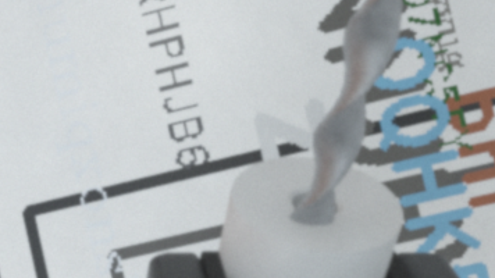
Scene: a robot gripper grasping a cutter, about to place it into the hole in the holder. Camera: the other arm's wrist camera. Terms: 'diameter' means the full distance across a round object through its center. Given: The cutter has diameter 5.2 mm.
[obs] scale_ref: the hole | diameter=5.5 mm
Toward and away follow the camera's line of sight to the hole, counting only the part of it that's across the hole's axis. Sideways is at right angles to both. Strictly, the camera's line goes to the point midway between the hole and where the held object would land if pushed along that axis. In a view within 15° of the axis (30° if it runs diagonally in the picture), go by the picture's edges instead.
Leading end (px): (311, 218)
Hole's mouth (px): (315, 202)
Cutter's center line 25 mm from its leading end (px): (370, 36)
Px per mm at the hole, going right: 8.6

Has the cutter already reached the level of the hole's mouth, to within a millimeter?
Yes
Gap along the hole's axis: 0.6 mm
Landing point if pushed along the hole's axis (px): (310, 222)
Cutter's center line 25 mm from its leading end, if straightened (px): (365, 21)

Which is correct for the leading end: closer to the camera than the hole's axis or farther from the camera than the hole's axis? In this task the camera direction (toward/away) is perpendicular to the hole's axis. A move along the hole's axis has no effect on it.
Closer

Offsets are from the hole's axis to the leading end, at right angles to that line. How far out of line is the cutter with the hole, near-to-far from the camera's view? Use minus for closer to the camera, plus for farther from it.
-4.5 mm

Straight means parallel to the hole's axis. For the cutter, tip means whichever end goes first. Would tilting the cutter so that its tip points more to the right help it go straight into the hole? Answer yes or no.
yes

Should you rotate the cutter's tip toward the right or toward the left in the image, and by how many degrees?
Toward the right, 2.0°

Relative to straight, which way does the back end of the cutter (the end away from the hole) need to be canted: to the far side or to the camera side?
Far side
